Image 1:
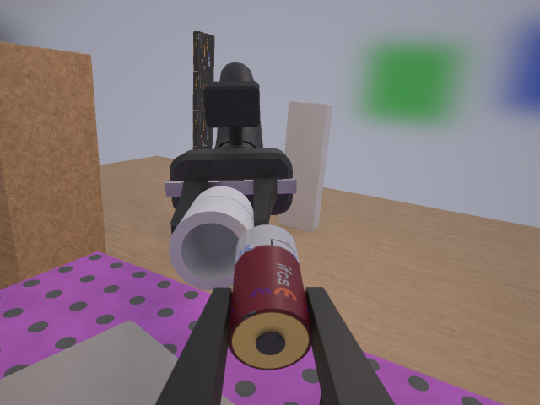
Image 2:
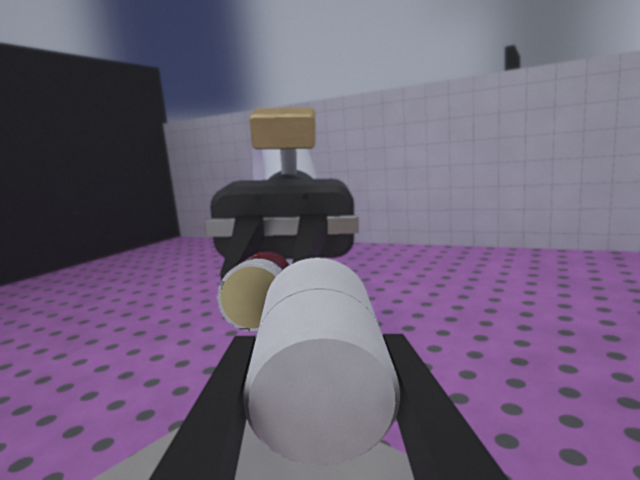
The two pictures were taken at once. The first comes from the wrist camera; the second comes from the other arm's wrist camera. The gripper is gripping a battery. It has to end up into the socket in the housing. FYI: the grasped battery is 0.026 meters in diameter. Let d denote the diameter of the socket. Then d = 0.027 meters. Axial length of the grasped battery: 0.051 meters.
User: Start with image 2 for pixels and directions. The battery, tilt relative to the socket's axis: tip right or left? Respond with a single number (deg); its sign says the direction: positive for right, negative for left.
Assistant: -2.4
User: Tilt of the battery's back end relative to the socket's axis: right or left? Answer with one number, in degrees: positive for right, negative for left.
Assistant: 2.4
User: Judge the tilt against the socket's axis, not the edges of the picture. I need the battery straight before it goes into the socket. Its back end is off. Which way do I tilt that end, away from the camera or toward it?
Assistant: Toward the camera.
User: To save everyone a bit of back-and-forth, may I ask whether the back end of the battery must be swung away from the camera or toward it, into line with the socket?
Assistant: Toward
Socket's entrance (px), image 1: [211, 252]
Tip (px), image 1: [266, 250]
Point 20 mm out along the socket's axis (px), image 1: [205, 271]
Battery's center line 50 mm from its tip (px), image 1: [270, 341]
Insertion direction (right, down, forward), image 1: [-0.05, -0.25, 0.97]
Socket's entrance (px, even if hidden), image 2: [317, 307]
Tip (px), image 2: [252, 297]
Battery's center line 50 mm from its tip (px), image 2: [267, 277]
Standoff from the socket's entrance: 4.9 mm
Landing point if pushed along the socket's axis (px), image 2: [250, 303]
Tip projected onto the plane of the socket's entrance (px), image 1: [265, 246]
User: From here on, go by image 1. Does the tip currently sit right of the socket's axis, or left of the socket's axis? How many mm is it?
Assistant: Right, 23.6 mm
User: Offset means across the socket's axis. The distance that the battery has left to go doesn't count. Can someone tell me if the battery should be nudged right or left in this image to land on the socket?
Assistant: It should be nudged left.
